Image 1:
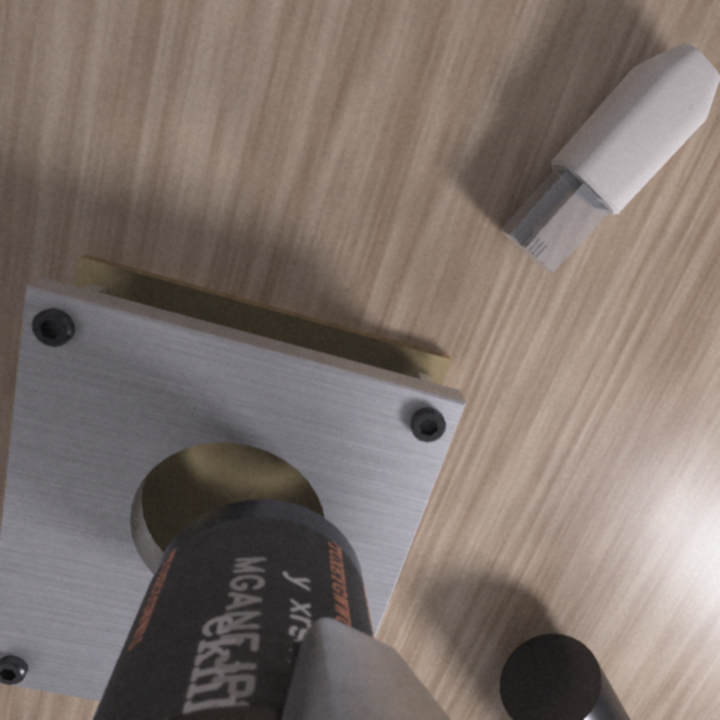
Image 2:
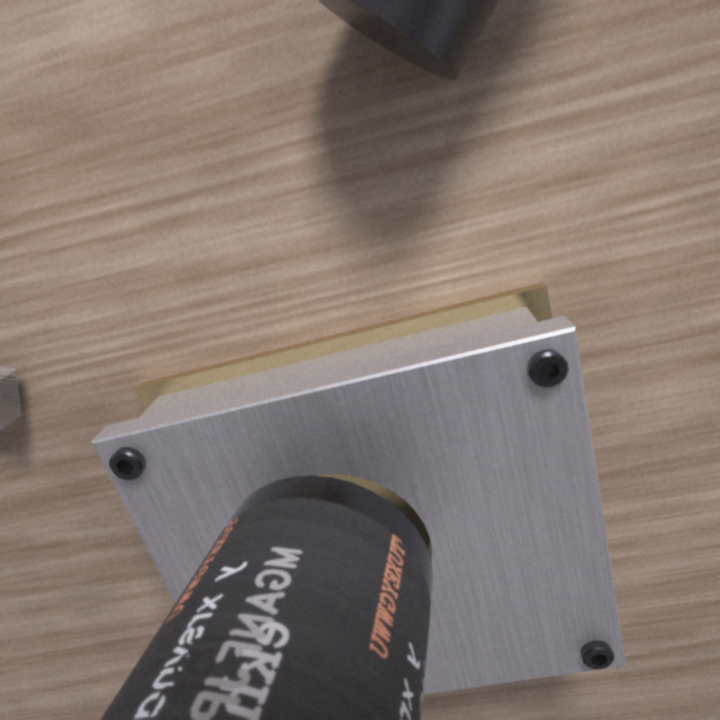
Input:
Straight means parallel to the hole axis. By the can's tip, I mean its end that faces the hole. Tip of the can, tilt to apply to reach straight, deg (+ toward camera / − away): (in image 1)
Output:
7.0°
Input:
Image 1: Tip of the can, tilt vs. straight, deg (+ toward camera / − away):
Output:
-7.0°
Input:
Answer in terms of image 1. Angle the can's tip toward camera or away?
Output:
toward
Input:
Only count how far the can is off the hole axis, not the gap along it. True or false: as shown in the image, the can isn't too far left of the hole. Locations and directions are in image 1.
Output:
True
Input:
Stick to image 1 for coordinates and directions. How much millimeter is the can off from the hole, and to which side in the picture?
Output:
8 mm to the right
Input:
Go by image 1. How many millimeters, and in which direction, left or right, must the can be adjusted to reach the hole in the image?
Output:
8 mm, left
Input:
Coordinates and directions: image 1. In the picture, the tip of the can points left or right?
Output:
left
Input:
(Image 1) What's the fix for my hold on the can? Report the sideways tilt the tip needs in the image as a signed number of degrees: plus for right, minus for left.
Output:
2.6°
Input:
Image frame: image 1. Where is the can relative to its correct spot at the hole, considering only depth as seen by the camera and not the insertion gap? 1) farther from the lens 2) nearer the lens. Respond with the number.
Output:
1
